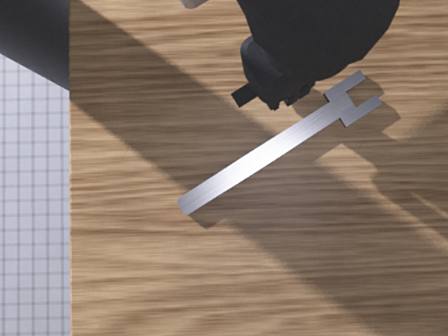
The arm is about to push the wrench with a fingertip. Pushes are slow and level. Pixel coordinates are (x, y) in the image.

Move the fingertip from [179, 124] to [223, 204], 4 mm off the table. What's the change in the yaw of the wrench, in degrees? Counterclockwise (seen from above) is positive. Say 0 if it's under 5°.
16
